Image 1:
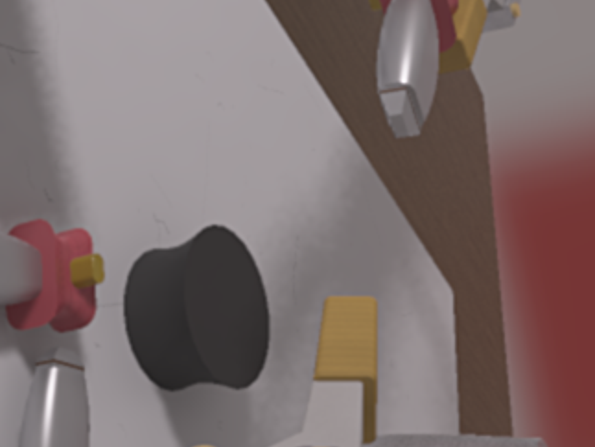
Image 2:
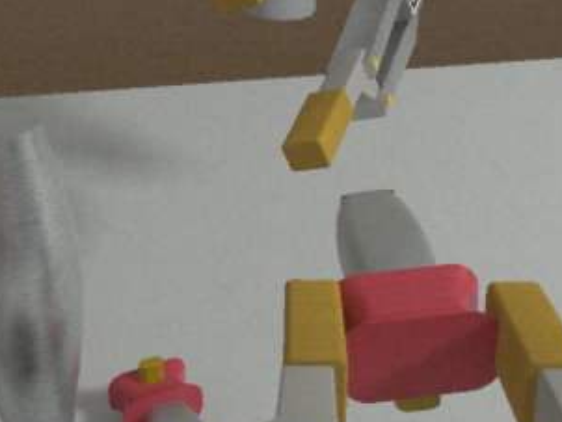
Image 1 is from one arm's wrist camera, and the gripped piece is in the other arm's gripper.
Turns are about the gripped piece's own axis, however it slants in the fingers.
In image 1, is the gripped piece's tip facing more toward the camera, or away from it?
toward

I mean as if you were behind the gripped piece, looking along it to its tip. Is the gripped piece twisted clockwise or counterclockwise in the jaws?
counterclockwise
